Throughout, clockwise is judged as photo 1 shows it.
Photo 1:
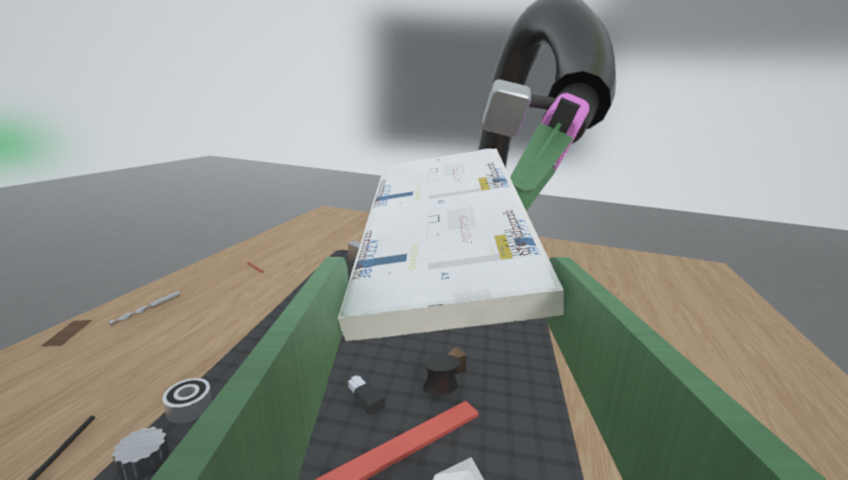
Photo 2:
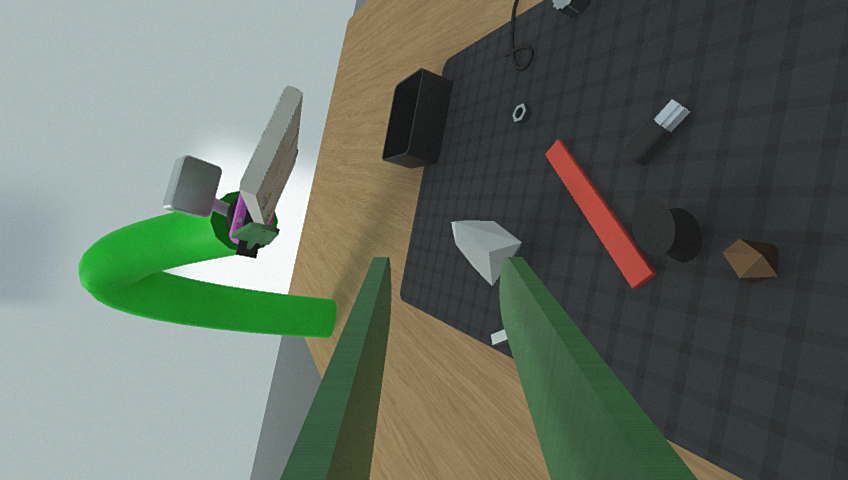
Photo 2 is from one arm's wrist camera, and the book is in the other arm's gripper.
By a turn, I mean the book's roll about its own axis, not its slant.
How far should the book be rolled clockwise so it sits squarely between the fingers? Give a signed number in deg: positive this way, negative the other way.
9.9

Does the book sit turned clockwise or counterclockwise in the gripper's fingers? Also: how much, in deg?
Counterclockwise, 9.9 deg

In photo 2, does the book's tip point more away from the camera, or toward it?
Toward
